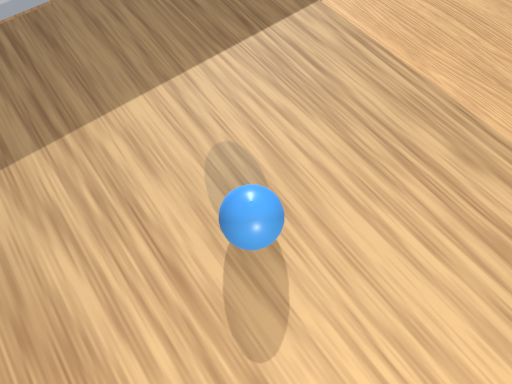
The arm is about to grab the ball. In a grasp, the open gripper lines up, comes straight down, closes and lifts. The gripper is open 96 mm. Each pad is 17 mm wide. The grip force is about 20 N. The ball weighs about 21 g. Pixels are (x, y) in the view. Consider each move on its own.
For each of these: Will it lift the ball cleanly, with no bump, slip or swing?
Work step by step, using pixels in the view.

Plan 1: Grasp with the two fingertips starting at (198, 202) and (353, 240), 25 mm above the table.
Way in: clear.
The fingers overlap it by 16 mm from their tips.
Width at the pads: 39 mm
Once gripped, the pads press on it about 10° from head-on.
Weight: about 21 g
Center of mass: (251, 216), 1 mm horizontally from the middle of where it's gripped
The pads can hold that.
Answer: Yes.

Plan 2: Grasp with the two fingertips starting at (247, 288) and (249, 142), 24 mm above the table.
Way in: clear.
The fingers overlap it by 17 mm from their tips.
Width at the pads: 40 mm
Once gripped, the pads press on it about 10° from head-on.
Weight: about 21 g
Center of mass: (251, 216), 2 mm horizontally from the middle of where it's gripped
The pads can hold that.
Answer: Yes.

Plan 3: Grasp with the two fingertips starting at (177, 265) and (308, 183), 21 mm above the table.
Way in: clear.
The fingers overlap it by 20 mm from their tips.
Width at the pads: 40 mm
Once gripped, the pads press on it head-on.
Weight: about 21 g
Center of mass: (251, 216), 2 mm horizontally from the middle of where it's gripped
The pads can hold that.
Answer: Yes.

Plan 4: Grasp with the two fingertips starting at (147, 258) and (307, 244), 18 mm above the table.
Way in: clear.
The fingers overlap it by 19 mm from their tips.
They only catch its edge, so the first finger pushes it aside.
Answer: No.

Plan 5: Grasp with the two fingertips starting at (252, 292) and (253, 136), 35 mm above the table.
Way in: clear.
The fingers overlap it by 5 mm from their tips.
They meet a corner or a slope.
That's too steep for friction to hold.
Answer: No.

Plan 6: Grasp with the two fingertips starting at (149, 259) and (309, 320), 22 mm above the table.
Way in: clear.
Between the pads: nothing. They close 17 mm to the side of it.
Answer: No.
